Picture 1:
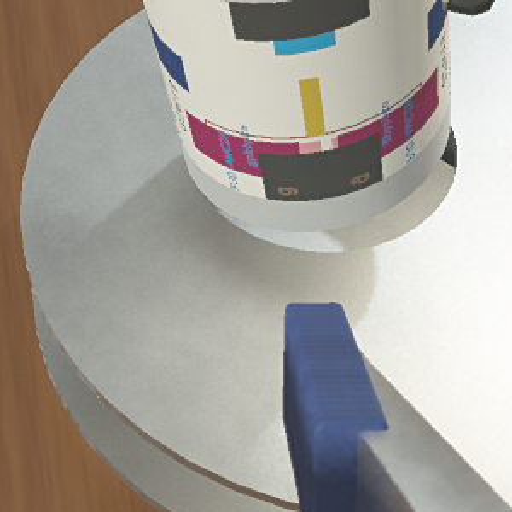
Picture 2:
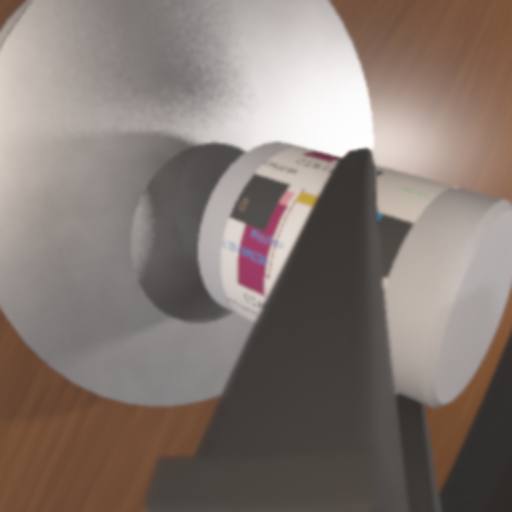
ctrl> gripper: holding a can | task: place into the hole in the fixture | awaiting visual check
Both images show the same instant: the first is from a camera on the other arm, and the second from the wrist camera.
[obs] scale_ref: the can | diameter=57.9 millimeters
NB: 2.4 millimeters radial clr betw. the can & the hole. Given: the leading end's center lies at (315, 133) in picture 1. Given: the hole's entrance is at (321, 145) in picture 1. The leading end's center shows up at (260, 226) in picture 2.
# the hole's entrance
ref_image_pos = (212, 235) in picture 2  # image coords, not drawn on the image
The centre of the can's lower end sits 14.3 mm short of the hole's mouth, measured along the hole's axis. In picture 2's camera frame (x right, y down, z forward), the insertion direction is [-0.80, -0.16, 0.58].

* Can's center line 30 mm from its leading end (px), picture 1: (301, 27)
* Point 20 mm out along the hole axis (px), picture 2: (249, 247)
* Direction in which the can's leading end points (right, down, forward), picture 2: [-0.85, -0.27, 0.45]
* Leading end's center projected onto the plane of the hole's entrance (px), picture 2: (235, 219)
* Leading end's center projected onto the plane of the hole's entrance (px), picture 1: (310, 178)
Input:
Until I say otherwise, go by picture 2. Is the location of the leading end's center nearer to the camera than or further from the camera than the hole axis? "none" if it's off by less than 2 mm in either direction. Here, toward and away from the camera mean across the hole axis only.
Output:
Further
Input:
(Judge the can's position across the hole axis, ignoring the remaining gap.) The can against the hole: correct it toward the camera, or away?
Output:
toward the camera
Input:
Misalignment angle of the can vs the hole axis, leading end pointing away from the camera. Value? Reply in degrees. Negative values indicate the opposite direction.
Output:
-9
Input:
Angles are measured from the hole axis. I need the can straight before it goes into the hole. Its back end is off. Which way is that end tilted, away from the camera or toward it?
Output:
Away from the camera.
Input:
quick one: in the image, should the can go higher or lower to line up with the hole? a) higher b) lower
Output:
b
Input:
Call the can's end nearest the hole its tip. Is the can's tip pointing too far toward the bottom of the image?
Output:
No
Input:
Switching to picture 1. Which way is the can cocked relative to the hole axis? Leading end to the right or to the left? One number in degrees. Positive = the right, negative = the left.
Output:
10
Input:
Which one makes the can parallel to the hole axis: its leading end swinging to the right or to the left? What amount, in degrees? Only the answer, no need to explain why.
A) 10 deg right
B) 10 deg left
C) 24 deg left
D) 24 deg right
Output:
B
